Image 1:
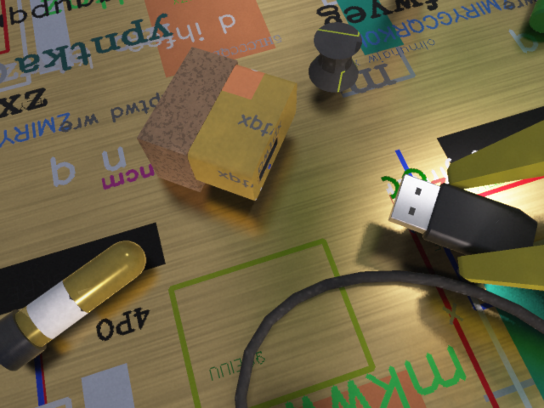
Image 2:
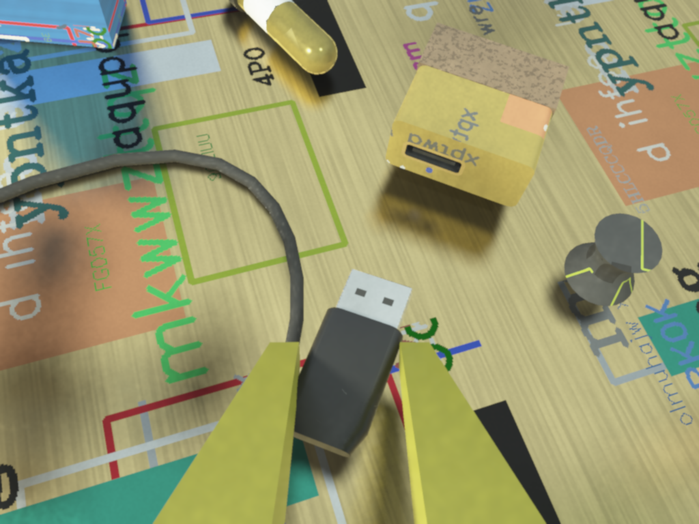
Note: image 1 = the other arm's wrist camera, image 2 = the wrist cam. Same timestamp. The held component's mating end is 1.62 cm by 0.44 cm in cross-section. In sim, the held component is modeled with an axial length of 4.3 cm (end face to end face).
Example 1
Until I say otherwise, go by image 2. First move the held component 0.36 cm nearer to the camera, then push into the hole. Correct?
Not yet. That move goes the wrong way. Tilt the held component's tail end 3° nearer to the camera, pivoting on its tip. Roll it 6° clockwise, as seen from its tail end. Move the held component 0.36 cm further from the camera. Then push it straight in.

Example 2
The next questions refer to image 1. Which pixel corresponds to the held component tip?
(396, 197)

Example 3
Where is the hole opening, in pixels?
(268, 159)

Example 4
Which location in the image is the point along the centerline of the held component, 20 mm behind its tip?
(456, 218)

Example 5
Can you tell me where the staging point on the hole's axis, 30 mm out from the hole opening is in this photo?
(350, 186)

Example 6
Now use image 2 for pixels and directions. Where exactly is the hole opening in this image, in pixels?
(432, 158)

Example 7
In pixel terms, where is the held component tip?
(382, 281)

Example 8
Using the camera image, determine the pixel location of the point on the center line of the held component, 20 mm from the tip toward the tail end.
(353, 352)

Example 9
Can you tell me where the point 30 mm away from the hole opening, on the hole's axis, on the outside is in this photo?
(399, 241)

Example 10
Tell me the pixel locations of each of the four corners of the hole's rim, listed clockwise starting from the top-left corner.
(407, 143), (462, 163), (458, 173), (404, 154)

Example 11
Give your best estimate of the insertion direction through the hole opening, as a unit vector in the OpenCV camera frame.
[0.36, -0.81, 0.46]

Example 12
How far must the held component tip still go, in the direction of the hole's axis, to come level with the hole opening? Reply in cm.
4.51 cm

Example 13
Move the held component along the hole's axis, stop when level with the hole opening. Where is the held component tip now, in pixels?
(435, 151)

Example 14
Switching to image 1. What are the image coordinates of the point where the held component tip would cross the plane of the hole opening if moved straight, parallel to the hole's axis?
(268, 153)

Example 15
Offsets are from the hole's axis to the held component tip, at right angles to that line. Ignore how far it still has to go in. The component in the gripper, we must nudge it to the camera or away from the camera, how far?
Away from the camera, 3.2 mm.

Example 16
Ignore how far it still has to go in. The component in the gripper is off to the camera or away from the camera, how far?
To the camera, 3.2 mm.
